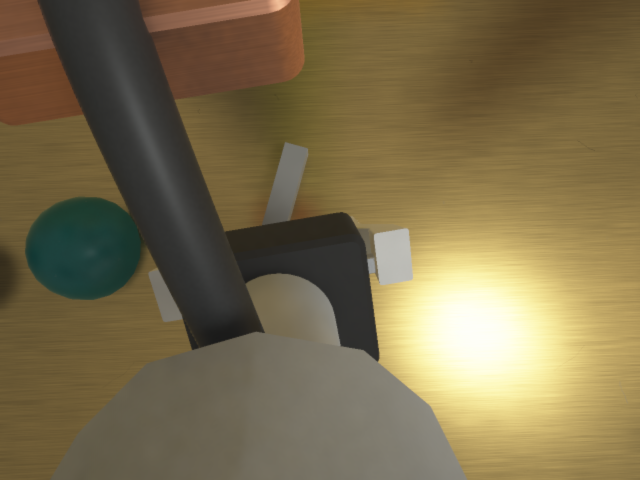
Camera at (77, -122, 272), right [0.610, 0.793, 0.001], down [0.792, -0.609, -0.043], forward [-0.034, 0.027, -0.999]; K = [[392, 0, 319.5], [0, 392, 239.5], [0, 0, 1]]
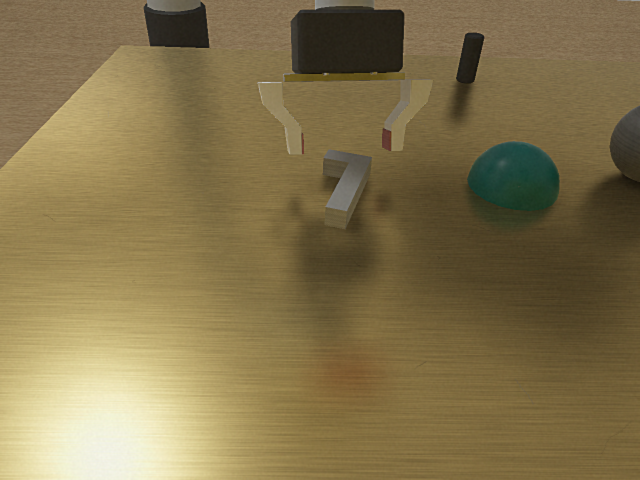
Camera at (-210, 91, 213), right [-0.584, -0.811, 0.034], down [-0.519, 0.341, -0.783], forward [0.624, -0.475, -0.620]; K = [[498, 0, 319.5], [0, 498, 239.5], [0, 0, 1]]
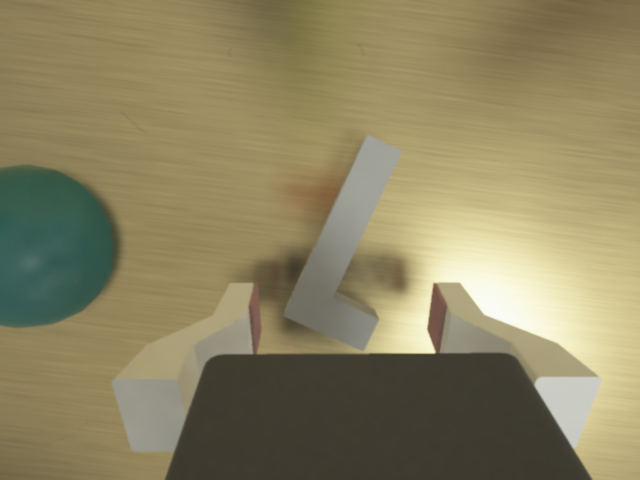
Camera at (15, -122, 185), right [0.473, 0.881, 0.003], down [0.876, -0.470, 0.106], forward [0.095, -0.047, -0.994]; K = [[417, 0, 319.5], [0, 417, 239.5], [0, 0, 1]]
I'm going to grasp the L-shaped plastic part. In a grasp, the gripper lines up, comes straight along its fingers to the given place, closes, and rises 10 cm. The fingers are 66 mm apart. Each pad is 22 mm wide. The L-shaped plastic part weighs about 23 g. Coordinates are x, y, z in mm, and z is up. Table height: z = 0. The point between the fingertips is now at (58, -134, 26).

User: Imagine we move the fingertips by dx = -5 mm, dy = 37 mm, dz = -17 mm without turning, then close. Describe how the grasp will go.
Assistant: A finger hits the L-shaped plastic part on the way in.

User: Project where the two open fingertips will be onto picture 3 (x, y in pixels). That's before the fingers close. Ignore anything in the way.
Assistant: (335, 245) and (491, 244)
